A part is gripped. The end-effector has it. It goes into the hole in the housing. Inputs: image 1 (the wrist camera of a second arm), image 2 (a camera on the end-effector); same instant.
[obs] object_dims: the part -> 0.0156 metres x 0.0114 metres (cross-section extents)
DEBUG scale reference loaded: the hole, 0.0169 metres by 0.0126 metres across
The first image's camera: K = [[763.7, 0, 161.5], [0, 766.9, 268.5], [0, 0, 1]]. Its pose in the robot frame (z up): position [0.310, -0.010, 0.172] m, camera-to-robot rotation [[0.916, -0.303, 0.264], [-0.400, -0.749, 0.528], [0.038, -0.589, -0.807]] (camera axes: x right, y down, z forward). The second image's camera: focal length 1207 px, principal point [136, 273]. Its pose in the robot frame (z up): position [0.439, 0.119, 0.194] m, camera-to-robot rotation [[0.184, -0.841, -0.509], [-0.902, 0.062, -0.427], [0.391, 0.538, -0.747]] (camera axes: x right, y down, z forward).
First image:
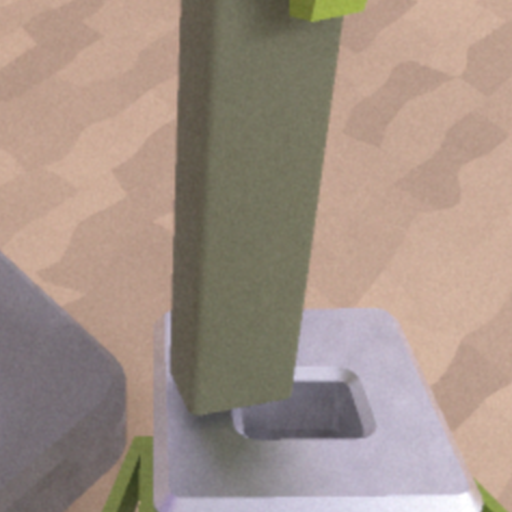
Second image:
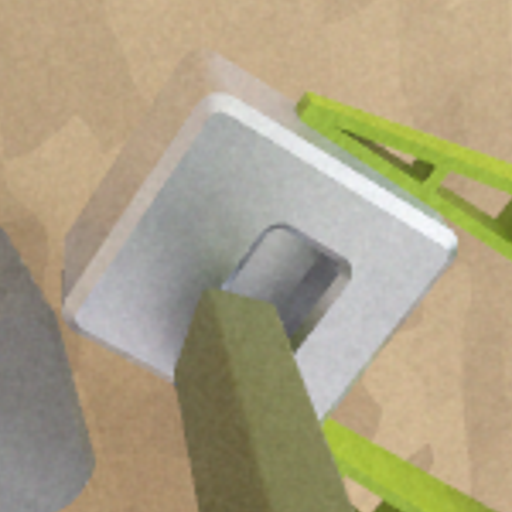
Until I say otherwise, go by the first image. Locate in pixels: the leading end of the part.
[229, 386]
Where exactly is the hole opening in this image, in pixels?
[299, 401]
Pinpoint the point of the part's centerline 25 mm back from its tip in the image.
[241, 237]
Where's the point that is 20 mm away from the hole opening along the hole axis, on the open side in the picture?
[313, 283]
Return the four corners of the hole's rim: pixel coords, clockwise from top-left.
[236, 373], [348, 372], [368, 431], [245, 432]
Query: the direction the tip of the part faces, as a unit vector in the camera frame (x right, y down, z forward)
[-0.02, 0.86, 0.52]
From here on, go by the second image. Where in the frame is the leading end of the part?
[223, 339]
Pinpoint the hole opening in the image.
[277, 295]
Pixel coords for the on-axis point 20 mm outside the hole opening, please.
[302, 362]
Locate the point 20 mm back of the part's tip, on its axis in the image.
[242, 407]
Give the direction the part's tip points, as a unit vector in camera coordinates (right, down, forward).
[-0.06, -0.40, 0.91]
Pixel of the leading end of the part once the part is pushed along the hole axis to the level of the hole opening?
[222, 338]
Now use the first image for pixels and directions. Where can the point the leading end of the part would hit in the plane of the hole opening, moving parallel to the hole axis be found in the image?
[228, 388]
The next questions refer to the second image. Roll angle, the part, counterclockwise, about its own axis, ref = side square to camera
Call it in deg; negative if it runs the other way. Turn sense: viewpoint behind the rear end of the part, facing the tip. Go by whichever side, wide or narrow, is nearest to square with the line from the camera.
-32
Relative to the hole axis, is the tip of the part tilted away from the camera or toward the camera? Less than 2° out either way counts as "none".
none
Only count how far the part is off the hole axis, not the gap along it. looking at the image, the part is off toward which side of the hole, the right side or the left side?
the left side
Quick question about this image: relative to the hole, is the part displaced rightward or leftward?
It's displaced leftward.
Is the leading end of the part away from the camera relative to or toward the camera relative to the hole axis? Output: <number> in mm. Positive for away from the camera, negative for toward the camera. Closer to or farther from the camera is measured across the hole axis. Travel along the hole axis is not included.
4.2
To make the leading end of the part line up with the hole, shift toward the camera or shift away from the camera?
toward
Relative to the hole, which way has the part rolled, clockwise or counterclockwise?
counterclockwise
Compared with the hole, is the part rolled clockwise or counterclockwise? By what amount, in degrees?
15° counterclockwise
